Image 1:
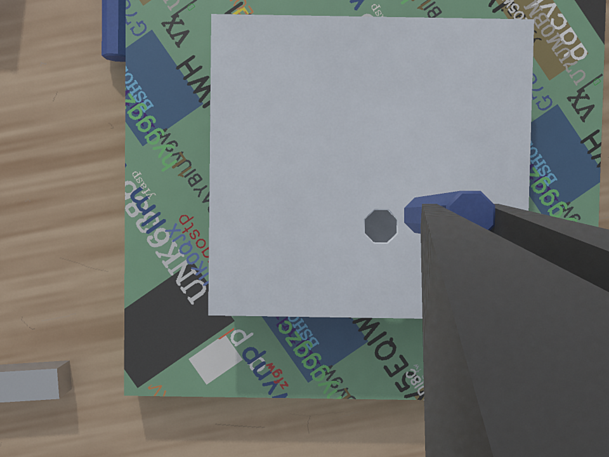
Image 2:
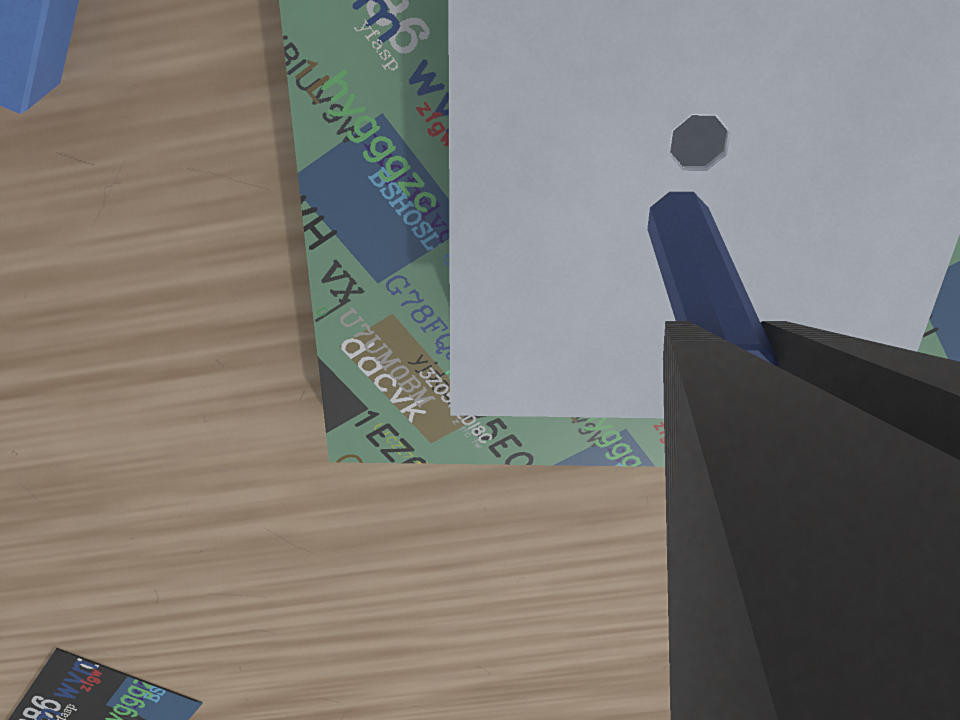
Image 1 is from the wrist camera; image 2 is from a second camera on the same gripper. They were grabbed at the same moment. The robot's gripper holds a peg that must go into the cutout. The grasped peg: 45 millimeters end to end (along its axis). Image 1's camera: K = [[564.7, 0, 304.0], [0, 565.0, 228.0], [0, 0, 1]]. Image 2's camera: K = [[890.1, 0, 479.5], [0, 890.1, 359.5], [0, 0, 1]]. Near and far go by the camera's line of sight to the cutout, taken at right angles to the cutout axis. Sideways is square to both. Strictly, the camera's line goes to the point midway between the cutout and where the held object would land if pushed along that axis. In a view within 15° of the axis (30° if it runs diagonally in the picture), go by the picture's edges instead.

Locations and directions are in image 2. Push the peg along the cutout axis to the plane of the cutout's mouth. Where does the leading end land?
(655, 162)

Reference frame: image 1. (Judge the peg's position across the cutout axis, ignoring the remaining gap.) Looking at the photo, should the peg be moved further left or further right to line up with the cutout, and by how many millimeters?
Further left, 8 mm

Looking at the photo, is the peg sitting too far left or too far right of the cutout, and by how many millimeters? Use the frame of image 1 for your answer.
Too far right, 8 mm

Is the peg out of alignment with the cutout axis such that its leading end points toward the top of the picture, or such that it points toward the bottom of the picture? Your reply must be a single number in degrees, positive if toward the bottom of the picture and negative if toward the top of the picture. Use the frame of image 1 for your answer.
1

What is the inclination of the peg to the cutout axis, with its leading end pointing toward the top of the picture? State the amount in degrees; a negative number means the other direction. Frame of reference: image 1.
-1

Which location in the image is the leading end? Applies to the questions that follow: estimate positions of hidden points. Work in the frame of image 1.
(421, 215)

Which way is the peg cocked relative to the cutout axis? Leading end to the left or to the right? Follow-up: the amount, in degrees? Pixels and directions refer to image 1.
0°

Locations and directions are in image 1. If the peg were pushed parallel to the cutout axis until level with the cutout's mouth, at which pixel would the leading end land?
(405, 214)

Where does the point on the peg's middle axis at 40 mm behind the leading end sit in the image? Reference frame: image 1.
(464, 215)

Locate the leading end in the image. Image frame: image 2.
(677, 216)

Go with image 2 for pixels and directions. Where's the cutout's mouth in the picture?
(699, 143)

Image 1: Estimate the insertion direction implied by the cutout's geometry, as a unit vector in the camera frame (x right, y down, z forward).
[0.00, -0.03, 1.00]

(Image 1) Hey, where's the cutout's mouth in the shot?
(381, 226)

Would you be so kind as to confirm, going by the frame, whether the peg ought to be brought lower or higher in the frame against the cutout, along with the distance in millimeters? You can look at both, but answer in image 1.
Lower, 4 mm

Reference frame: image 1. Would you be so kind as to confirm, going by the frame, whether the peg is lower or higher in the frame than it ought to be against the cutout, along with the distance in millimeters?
Higher, 4 mm

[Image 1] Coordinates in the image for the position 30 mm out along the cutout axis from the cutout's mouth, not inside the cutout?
(397, 229)

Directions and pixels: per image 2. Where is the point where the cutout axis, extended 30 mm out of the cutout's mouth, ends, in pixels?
(737, 214)
